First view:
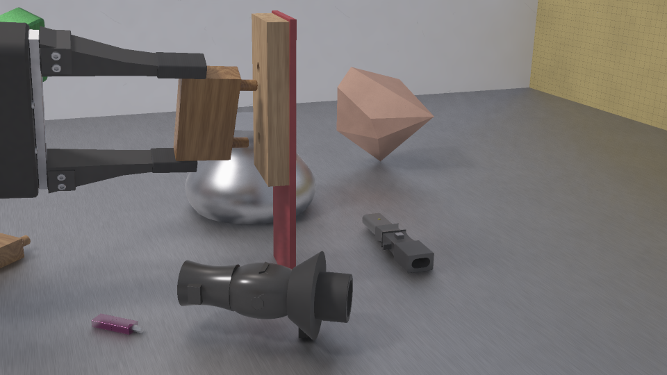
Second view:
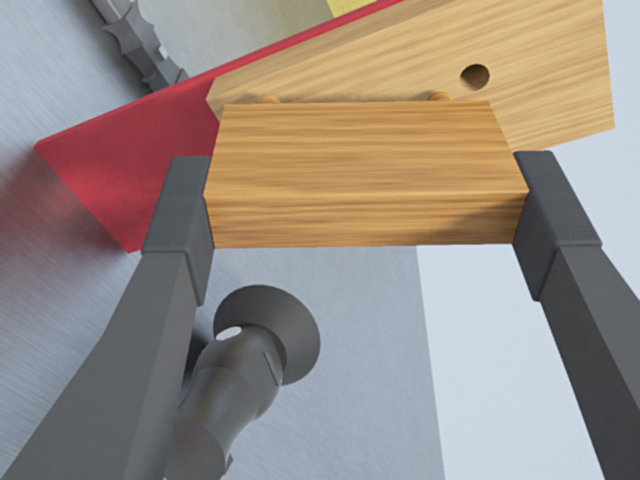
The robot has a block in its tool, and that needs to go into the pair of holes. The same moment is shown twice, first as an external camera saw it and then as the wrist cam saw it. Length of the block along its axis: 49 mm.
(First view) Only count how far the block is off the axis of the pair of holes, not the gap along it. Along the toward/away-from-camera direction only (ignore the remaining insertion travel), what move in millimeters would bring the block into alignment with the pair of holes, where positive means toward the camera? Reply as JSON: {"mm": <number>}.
{"mm": 8.3}
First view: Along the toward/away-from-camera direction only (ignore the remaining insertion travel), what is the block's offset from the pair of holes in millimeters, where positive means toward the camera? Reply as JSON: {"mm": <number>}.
{"mm": -8.3}
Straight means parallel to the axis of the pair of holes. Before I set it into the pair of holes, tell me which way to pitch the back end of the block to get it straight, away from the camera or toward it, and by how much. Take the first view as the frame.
Away from the camera by 3°
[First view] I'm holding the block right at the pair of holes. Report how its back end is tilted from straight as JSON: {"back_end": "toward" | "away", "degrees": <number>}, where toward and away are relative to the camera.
{"back_end": "toward", "degrees": 3}
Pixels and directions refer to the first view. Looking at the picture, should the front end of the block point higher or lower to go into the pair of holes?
higher
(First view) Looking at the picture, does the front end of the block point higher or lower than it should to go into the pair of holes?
lower
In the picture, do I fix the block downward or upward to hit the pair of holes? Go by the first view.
Fix it upward in the picture.
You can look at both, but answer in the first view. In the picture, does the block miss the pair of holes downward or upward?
It misses downward in the picture.
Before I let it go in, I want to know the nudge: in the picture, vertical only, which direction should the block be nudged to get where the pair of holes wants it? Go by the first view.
Up
